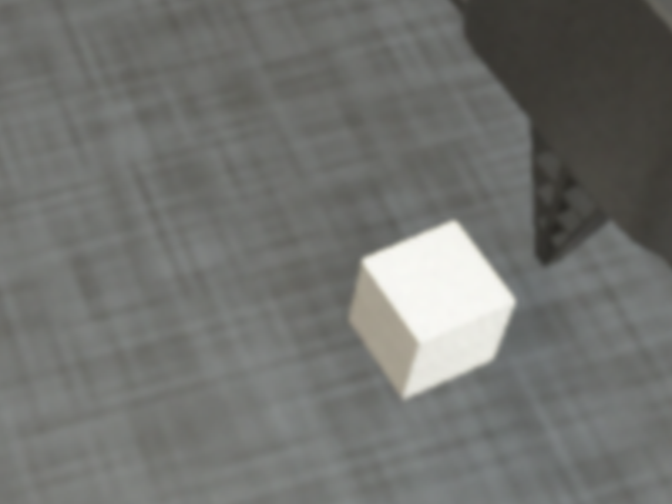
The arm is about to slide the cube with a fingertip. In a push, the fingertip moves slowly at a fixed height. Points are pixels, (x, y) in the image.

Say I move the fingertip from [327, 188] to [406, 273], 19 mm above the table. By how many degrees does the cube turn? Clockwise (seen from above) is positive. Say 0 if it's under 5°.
0
